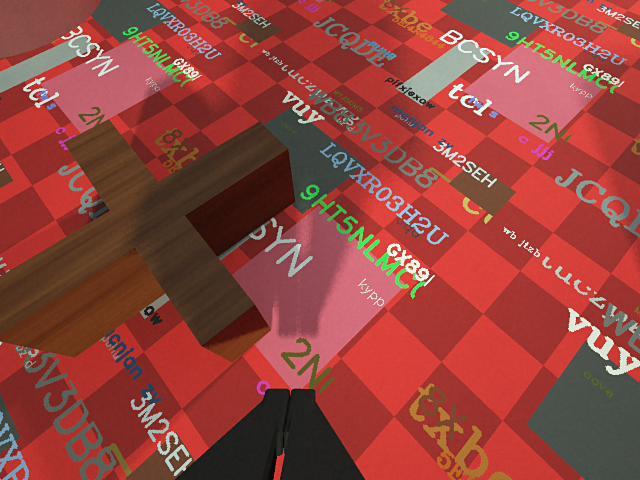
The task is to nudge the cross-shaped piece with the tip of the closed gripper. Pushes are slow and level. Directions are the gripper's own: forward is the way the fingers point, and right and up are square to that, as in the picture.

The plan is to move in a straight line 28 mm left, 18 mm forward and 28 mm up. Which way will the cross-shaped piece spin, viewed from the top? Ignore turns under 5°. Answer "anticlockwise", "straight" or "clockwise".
straight

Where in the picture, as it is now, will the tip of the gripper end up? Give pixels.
(215, 292)
